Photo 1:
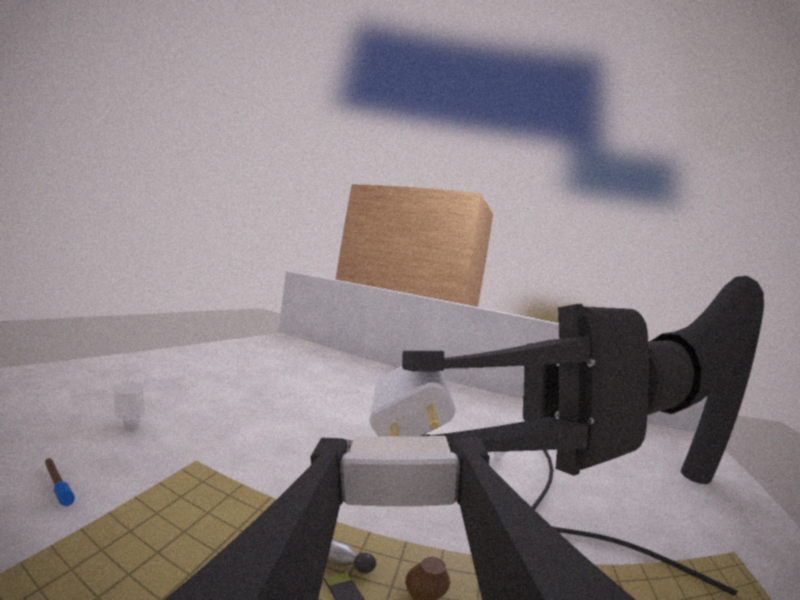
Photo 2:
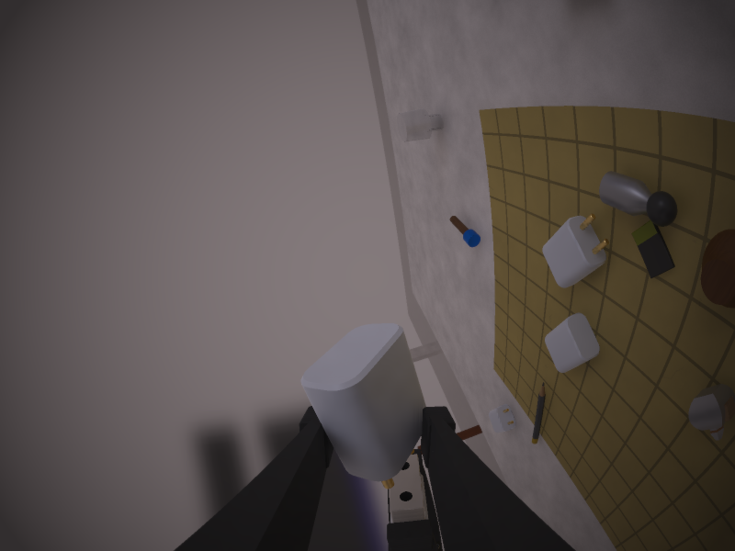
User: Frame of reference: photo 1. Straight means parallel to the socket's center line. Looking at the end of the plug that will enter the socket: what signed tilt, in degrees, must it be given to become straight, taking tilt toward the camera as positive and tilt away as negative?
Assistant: 9°

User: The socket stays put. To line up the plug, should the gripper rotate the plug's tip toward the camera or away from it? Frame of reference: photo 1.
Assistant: Rotate the tip 9° toward the camera.

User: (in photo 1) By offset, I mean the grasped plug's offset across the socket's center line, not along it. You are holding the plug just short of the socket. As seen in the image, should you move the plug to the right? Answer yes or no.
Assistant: No
